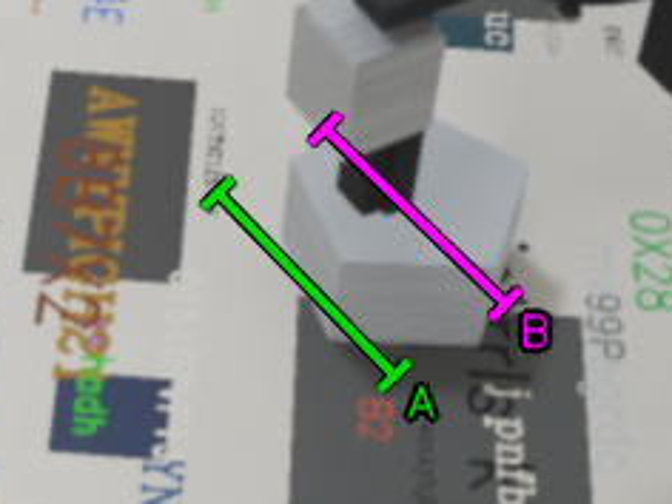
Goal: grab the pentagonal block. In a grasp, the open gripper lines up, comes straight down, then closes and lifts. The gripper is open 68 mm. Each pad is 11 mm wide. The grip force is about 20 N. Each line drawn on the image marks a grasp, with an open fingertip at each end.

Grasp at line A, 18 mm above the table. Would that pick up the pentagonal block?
No
